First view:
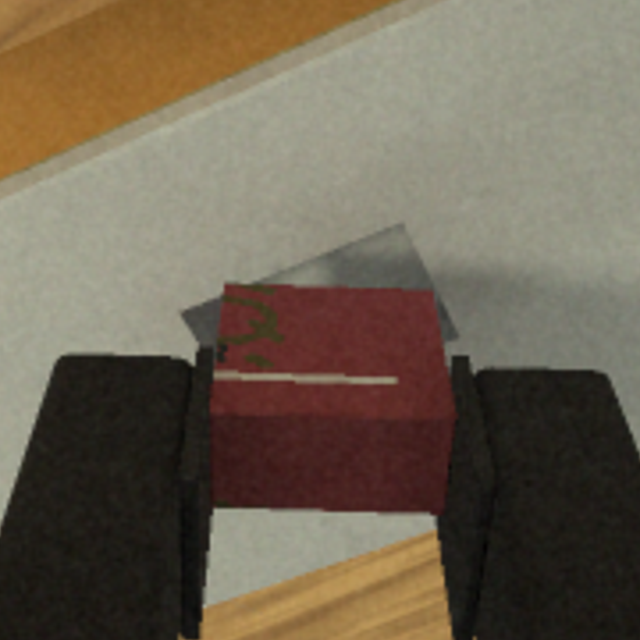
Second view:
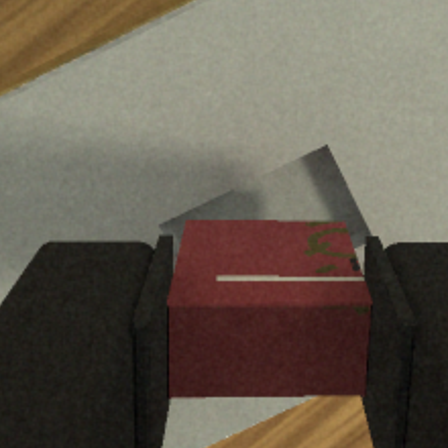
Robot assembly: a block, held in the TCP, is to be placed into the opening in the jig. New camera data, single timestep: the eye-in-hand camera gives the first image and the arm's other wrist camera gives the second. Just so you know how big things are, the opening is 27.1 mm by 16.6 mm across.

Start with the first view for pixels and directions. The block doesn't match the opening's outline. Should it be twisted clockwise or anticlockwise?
anticlockwise
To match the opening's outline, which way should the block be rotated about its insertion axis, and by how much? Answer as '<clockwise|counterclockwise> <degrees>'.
counterclockwise 28
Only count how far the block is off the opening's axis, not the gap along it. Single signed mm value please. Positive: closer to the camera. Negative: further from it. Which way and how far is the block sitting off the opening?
2
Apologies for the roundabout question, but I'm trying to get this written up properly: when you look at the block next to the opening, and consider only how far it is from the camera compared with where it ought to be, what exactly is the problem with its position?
It's too close to the camera
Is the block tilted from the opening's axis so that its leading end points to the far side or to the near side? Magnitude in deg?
0 degrees
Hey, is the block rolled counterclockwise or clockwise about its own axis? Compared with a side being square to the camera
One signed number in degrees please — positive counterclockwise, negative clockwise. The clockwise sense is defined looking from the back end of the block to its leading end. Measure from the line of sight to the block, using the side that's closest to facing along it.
-4
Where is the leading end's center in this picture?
(325, 330)
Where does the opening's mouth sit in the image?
(320, 325)
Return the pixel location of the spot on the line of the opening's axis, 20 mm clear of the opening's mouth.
(323, 444)
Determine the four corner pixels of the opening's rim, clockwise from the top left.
(178, 312), (402, 221), (460, 337), (245, 418)
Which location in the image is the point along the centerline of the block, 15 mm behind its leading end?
(328, 420)
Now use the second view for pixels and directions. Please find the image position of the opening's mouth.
(267, 232)
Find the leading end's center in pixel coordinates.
(264, 257)
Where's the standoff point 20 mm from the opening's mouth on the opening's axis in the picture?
(272, 309)
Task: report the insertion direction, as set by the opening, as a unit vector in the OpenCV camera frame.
[-0.05, -0.21, 0.98]
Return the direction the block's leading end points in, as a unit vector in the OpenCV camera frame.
[-0.05, -0.21, 0.98]
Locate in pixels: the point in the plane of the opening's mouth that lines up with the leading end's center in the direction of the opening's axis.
(264, 245)
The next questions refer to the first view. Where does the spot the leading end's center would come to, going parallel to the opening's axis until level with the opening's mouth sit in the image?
(325, 310)
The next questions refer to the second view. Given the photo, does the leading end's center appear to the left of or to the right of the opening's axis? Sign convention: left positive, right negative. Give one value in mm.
1
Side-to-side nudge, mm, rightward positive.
1 mm
